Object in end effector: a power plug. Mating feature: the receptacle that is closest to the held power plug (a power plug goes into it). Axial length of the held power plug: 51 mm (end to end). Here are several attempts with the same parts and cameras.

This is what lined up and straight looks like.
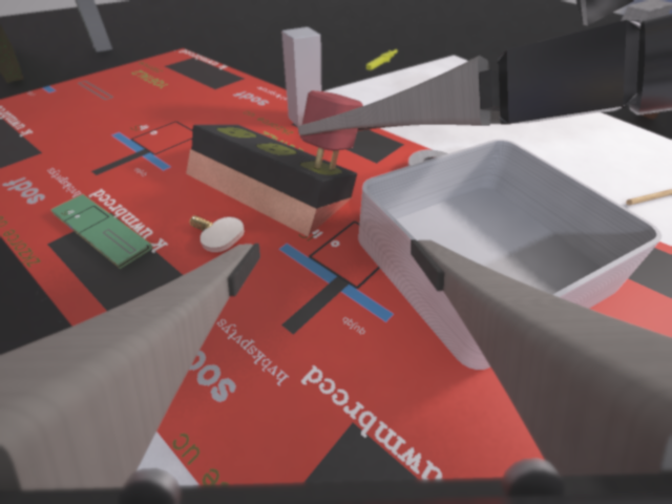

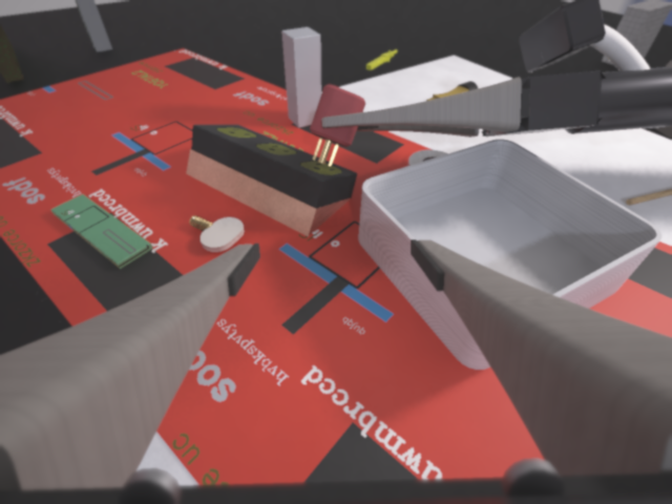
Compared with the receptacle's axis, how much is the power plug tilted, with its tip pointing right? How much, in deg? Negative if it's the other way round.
-7
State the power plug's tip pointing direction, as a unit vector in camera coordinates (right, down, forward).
[-0.35, 0.91, 0.22]
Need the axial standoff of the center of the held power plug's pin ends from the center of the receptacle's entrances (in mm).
3.6

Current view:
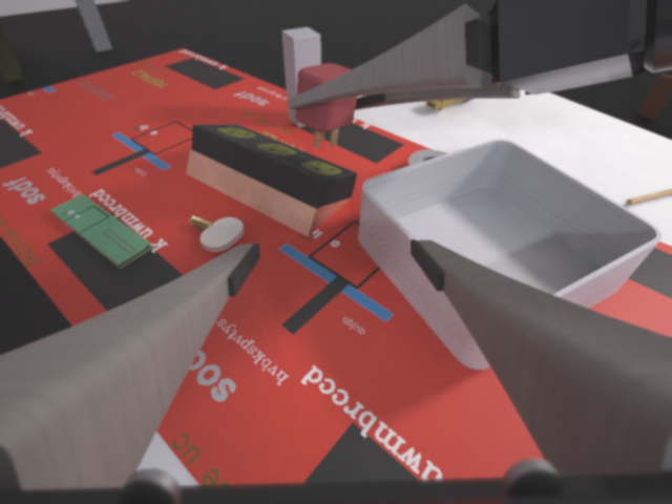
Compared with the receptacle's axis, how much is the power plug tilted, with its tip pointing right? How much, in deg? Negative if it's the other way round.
6
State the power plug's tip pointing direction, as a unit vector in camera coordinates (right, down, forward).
[-0.12, 0.76, 0.64]
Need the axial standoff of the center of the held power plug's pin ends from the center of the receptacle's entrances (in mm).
16.2

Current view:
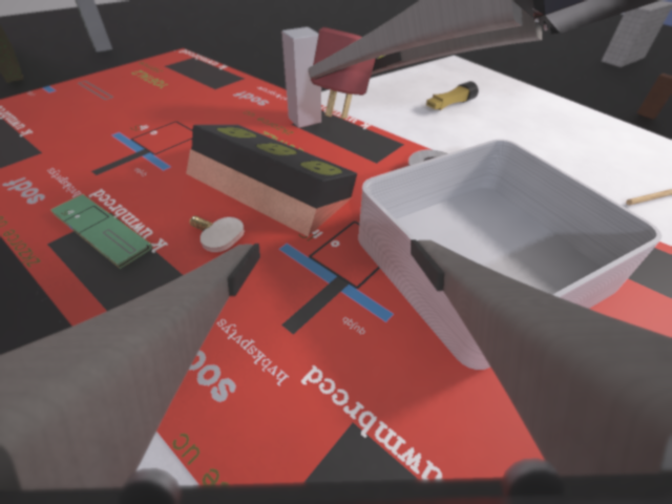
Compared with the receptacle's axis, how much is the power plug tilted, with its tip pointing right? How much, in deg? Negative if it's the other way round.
0
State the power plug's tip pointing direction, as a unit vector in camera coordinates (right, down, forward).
[-0.23, 0.86, 0.45]
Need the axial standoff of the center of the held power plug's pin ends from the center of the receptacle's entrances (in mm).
38.0

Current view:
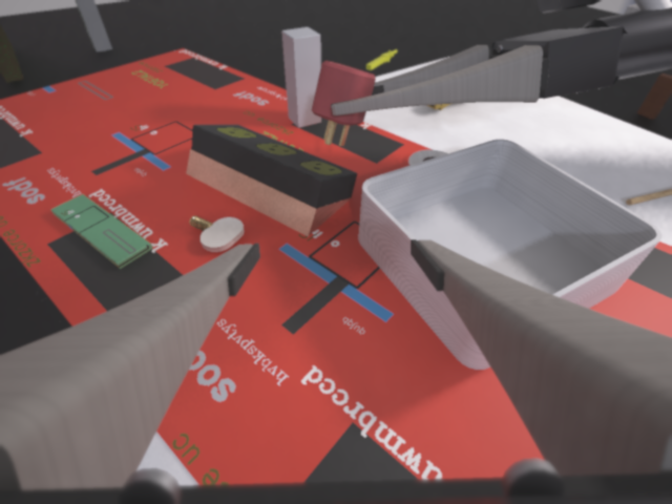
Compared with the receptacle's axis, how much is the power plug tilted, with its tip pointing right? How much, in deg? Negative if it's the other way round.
-2
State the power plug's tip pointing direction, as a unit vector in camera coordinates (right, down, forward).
[-0.26, 0.86, 0.45]
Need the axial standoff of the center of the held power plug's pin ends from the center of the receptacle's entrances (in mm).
19.5

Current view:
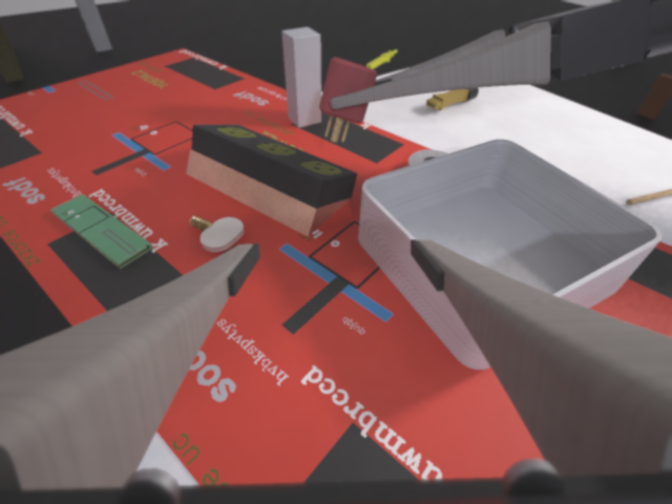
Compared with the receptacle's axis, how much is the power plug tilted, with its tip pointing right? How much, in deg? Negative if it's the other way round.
-3
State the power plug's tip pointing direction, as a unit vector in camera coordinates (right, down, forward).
[-0.27, 0.85, 0.44]
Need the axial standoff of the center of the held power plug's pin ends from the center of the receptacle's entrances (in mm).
22.8

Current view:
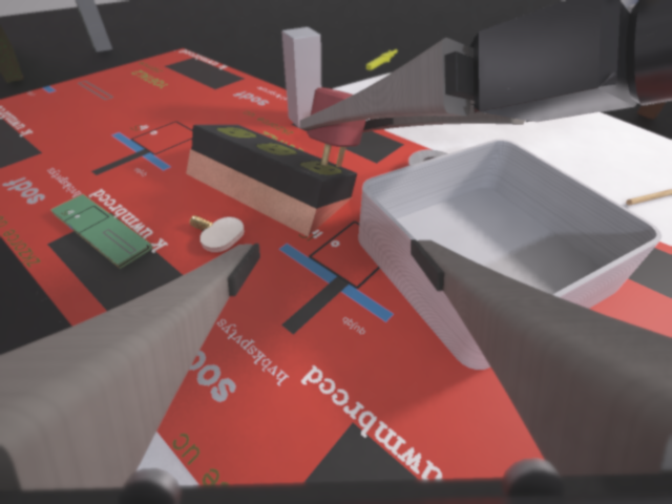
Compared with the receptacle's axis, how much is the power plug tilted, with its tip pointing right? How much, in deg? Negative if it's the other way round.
0
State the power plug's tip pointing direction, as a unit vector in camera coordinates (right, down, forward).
[-0.22, 0.87, 0.43]
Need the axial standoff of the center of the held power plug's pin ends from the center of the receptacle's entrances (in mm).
2.9

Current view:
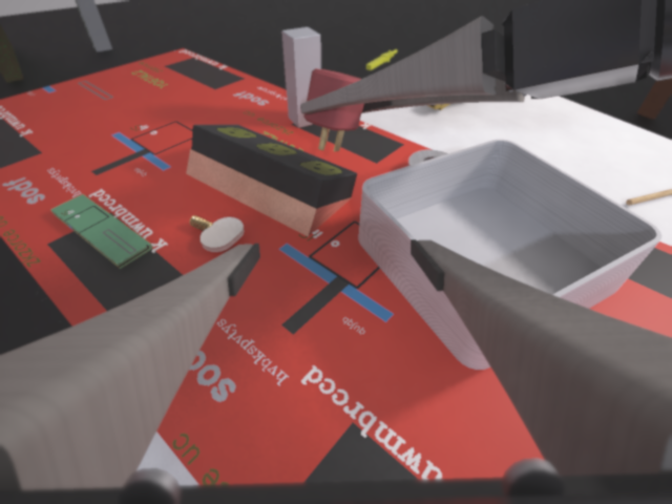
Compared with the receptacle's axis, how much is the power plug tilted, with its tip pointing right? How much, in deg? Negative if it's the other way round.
0
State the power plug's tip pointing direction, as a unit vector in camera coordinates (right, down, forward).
[-0.22, 0.87, 0.45]
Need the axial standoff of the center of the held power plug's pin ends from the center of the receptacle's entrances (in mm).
14.1
